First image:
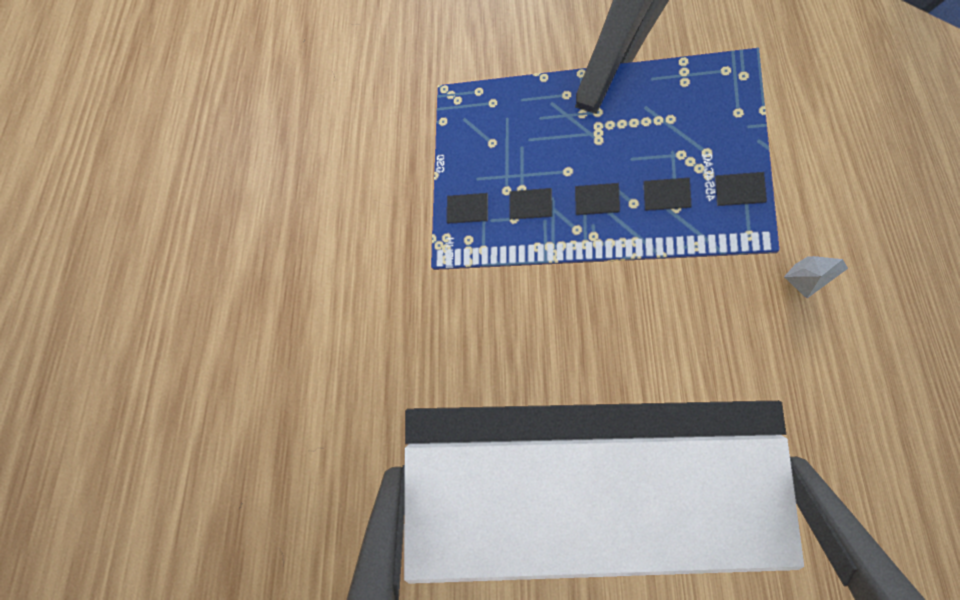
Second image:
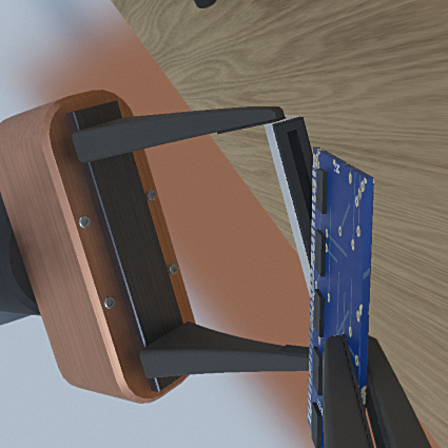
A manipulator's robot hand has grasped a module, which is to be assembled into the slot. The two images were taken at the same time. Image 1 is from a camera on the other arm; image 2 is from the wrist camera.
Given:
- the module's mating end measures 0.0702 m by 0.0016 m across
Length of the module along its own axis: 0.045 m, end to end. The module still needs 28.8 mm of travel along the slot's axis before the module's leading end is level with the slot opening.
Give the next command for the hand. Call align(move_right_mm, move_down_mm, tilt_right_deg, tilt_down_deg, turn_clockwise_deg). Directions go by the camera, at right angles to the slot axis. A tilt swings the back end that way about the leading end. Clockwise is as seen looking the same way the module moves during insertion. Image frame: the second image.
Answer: align(8.0, -2.9, -1, -2, -15)
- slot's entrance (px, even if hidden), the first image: (591, 405)
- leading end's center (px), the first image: (594, 261)
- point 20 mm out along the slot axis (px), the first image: (585, 311)
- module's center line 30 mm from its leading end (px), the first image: (591, 129)
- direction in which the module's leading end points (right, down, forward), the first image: [-0.02, 0.97, -0.23]
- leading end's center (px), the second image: (313, 289)
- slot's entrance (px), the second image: (322, 249)
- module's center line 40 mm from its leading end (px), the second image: (355, 361)
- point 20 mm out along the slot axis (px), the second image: (338, 267)
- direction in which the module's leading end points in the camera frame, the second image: [-0.05, -0.17, 0.98]
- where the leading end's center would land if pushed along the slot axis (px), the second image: (295, 259)
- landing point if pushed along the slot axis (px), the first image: (604, 402)
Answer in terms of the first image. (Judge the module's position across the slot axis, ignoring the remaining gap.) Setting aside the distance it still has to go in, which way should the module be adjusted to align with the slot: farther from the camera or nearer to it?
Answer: Farther
